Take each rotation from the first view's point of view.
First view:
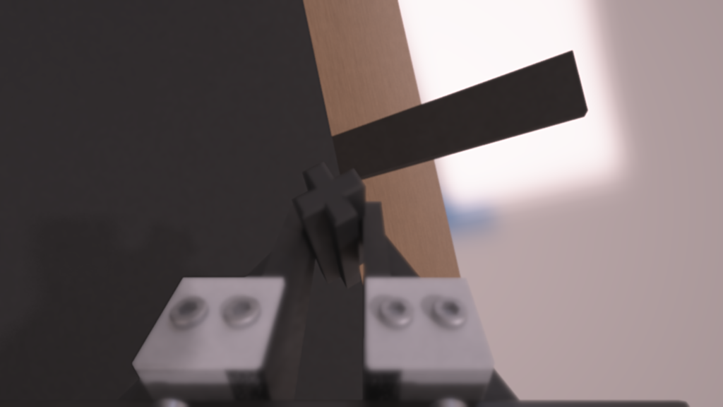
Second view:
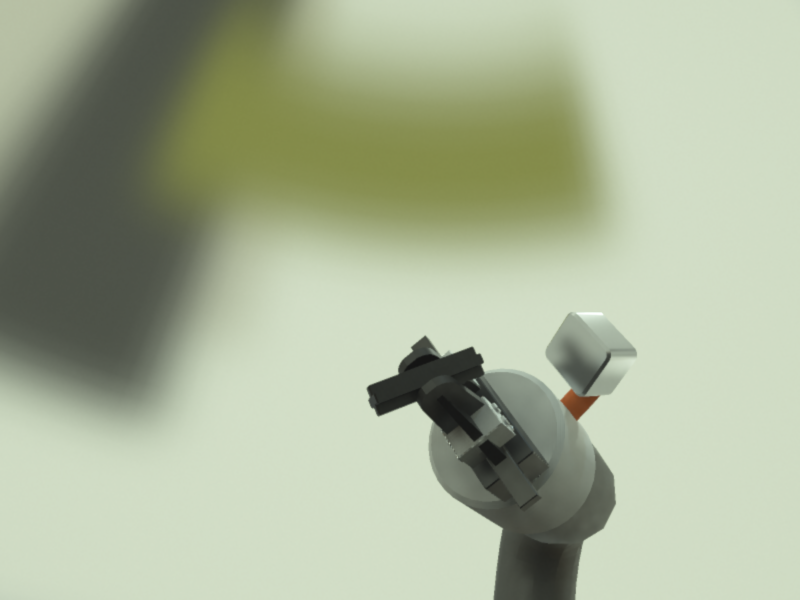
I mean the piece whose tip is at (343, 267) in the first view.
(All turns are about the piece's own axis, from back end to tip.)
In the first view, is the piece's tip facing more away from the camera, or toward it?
away

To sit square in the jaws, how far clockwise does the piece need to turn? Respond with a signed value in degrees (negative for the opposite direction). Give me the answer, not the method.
+31
